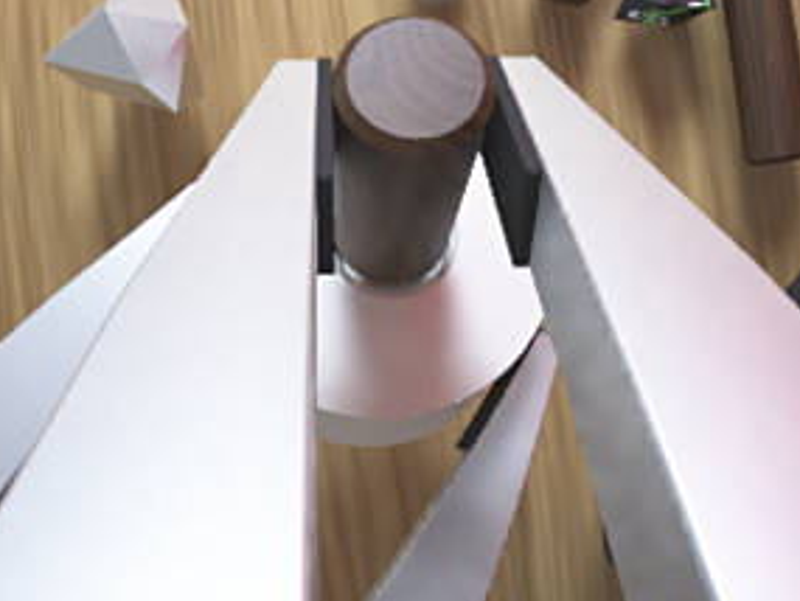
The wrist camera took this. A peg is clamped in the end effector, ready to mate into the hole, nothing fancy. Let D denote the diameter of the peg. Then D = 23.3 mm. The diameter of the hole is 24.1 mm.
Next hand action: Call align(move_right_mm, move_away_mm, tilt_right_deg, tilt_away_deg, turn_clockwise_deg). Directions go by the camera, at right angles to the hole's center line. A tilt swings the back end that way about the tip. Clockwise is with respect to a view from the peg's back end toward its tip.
align(0.2, 0.2, 0, 0, 0)
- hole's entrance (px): (392, 233)
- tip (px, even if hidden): (391, 234)
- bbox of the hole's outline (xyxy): [333, 180, 449, 288]
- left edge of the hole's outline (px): (334, 223)
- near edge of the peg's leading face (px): (383, 277)
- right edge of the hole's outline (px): (449, 243)
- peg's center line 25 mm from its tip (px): (398, 187)
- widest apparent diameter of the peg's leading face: 94 px
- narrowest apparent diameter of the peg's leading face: 86 px
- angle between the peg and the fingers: 58°
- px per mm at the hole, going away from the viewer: 4.5
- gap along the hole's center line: 0.2 mm
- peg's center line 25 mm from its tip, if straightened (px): (399, 187)
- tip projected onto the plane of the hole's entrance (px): (391, 234)
